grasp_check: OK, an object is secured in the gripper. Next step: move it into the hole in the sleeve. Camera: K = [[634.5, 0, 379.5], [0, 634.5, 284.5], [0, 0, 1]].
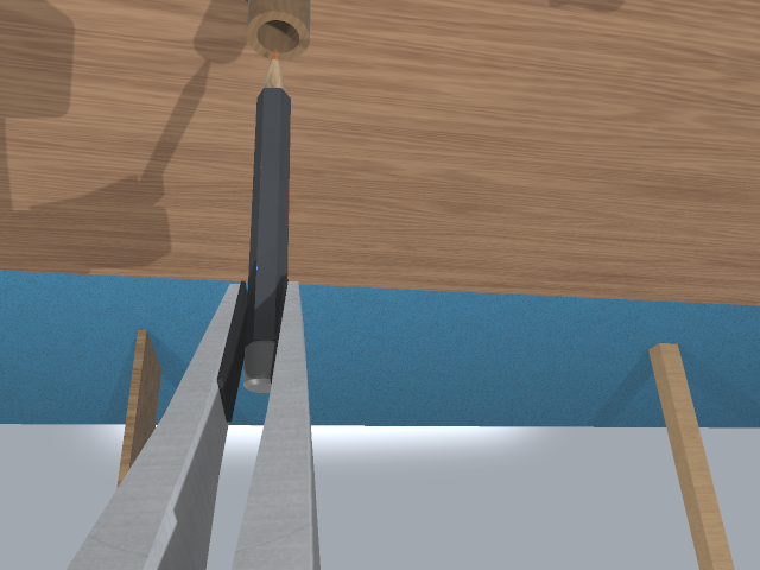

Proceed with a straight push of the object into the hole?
Yes. It's lined up and straight, so guide it straight in.
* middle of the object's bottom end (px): (275, 51)
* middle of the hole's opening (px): (278, 37)
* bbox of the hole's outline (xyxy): [257, 20, 299, 52]
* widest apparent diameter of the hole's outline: 43 px
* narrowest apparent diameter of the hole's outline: 32 px
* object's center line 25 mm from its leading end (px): (273, 111)
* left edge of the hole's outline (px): (257, 34)
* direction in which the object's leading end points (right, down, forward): [-0.05, -0.90, 0.42]
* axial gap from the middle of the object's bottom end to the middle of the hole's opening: 0.61 cm
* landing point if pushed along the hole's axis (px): (276, 37)
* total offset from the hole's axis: 0.08 cm
